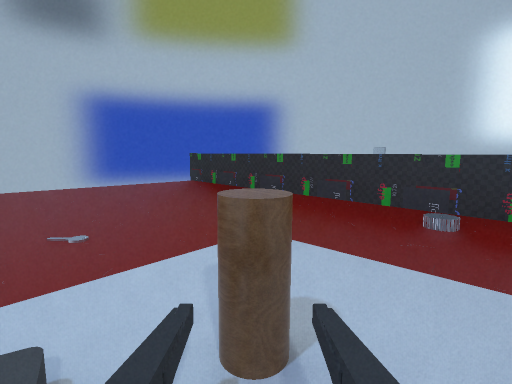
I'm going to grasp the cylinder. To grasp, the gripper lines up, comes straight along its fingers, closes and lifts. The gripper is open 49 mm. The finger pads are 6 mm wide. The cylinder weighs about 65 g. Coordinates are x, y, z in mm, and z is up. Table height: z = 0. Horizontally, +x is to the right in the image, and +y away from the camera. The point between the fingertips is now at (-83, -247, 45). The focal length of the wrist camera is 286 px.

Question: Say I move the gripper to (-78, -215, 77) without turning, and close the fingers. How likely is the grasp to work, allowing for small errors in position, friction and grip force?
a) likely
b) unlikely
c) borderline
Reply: c

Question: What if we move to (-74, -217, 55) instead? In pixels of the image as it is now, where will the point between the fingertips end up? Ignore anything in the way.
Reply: (271, 263)

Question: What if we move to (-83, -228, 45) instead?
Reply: (253, 291)

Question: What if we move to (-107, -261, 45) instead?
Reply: (185, 334)

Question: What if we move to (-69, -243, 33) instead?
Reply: (284, 334)

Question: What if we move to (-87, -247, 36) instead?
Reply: (243, 334)

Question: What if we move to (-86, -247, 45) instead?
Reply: (244, 313)
